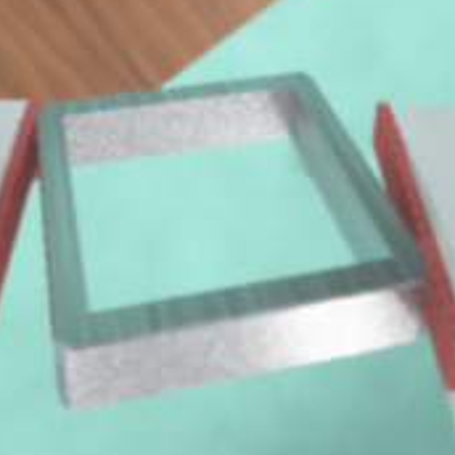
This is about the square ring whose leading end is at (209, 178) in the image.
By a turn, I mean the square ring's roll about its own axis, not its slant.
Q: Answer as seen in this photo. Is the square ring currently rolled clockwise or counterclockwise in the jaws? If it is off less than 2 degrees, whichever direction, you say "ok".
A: Counterclockwise
